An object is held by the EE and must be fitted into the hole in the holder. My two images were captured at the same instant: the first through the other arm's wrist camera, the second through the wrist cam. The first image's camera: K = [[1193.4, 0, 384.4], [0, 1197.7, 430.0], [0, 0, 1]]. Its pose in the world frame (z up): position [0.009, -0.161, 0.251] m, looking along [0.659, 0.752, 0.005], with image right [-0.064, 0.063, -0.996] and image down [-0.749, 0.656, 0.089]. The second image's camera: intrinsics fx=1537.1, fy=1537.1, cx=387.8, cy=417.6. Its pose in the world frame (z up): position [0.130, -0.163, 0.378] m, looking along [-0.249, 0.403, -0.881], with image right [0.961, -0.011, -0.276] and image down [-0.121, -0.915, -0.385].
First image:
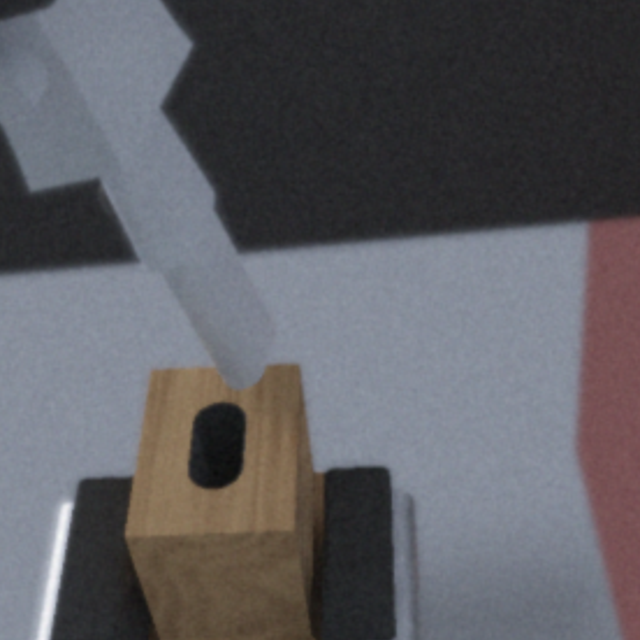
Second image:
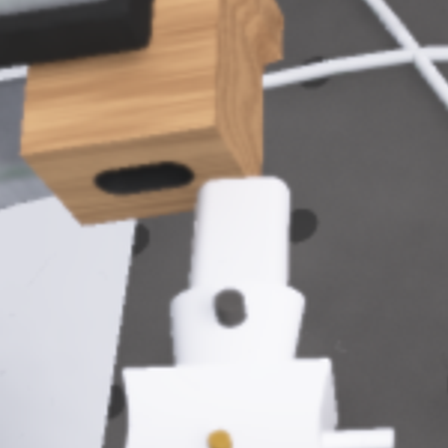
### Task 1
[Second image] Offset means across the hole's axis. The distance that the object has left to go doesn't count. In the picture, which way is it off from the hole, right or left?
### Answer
right

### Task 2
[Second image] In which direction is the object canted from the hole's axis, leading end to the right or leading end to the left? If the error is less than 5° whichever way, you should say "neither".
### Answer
neither

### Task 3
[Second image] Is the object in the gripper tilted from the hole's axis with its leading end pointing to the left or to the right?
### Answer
right

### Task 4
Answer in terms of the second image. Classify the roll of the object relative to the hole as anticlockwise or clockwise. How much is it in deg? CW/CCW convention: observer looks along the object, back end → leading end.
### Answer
clockwise, 11°

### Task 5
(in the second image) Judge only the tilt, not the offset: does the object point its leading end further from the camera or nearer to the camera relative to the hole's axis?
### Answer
further

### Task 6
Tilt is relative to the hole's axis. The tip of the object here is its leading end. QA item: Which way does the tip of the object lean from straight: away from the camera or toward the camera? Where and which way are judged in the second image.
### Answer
The tip leans 18° away from the camera.
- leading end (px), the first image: x=252, y=356
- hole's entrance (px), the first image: x=217, y=444
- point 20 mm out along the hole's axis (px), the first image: x=177, y=263
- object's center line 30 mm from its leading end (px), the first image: x=83, y=58
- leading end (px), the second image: x=243, y=192
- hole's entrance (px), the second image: x=144, y=178
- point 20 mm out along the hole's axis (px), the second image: x=134, y=374
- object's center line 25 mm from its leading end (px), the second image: x=232, y=394
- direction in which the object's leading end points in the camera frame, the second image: [-0.02, -0.76, 0.65]
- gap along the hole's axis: 1 mm
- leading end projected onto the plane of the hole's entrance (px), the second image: x=243, y=180
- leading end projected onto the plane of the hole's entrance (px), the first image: x=254, y=367

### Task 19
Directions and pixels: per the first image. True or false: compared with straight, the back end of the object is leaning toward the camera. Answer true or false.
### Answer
false

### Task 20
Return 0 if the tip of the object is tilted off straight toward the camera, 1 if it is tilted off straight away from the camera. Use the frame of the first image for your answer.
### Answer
0
